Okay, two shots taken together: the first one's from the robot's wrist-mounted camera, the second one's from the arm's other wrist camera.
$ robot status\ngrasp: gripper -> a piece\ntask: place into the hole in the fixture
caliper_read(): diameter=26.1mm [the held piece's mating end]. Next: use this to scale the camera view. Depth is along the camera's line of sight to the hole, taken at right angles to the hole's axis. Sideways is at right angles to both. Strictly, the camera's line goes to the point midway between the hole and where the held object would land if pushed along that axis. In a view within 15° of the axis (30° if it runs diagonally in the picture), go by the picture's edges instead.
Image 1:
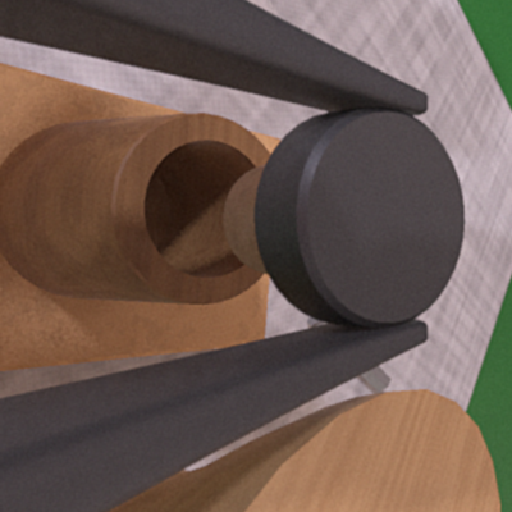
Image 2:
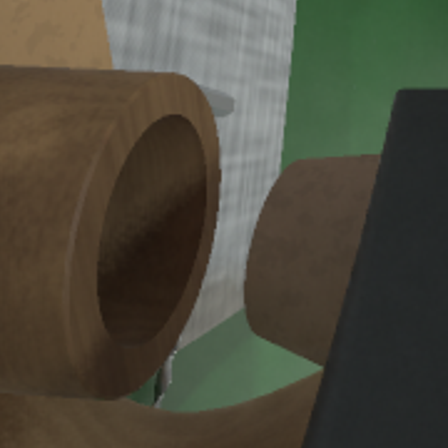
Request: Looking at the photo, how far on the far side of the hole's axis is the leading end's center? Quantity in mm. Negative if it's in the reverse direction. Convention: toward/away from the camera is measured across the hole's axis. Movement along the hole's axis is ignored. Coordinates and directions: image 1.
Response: 0.1
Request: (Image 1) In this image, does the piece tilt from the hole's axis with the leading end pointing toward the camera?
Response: no
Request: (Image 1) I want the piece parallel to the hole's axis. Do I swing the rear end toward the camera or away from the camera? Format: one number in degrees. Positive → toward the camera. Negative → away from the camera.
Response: -8
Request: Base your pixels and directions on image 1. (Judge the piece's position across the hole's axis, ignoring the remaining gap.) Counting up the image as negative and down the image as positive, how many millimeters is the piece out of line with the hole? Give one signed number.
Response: +2.1 mm
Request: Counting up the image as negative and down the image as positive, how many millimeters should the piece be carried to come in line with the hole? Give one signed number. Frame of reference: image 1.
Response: -2.1 mm
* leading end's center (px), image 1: [277, 219]
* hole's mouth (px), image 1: [213, 208]
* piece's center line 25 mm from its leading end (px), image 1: [376, 217]
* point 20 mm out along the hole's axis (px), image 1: [296, 208]
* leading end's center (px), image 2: [286, 244]
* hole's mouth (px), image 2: [160, 225]
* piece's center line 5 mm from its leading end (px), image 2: [325, 251]
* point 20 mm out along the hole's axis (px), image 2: [321, 235]
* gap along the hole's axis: 15.5 mm
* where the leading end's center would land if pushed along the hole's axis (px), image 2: [163, 237]
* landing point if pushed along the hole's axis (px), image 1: [213, 219]
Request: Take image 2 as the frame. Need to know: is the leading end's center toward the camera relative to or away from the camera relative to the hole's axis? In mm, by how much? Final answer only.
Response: away, 1.6 mm
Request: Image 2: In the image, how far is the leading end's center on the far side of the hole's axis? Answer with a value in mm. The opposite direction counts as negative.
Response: 1.6
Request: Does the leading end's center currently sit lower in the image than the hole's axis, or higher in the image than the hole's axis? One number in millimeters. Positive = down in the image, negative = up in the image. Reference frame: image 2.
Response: 1.3
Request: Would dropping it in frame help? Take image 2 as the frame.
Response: No
